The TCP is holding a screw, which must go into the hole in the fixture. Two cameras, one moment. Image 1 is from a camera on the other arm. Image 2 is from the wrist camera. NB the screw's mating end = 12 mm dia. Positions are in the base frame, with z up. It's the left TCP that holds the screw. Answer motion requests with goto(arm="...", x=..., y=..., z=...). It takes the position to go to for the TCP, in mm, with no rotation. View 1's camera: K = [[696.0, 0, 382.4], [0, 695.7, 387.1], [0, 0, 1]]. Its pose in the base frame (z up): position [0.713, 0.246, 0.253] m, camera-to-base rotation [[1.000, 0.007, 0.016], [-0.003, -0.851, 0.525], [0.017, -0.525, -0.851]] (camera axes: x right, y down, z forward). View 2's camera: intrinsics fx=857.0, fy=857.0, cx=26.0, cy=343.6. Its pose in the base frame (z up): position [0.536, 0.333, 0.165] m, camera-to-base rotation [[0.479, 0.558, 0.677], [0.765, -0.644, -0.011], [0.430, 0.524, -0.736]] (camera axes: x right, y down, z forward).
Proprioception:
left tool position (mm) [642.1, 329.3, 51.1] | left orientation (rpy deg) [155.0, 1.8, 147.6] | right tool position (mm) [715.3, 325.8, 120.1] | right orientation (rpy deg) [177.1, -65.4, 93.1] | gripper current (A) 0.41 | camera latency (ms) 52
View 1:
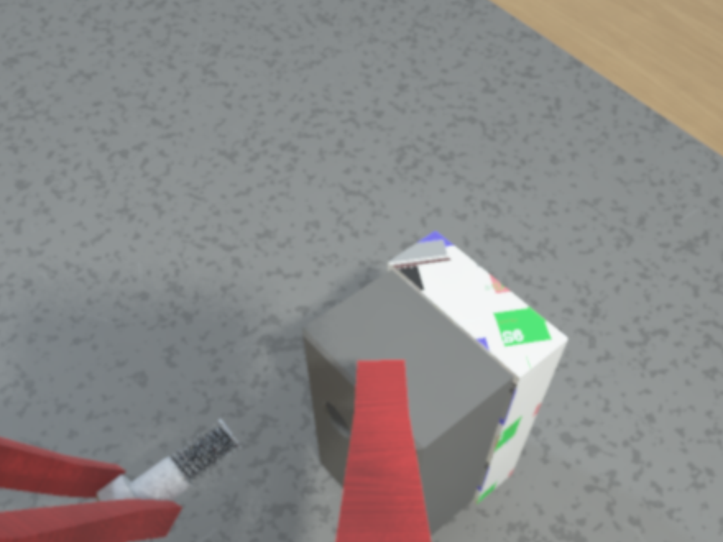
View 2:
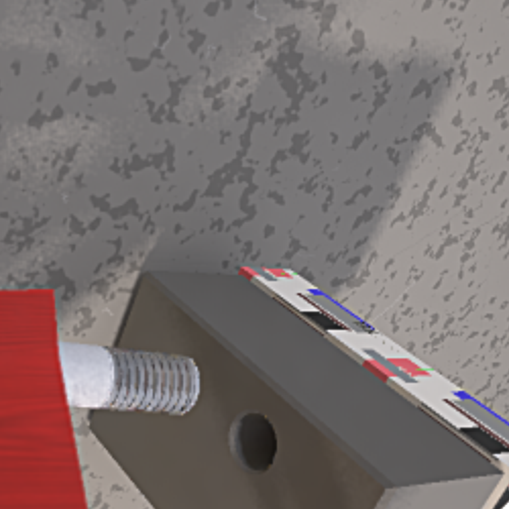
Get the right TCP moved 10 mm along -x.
goto(arm="right", x=705.3, y=325.8, z=120.1)
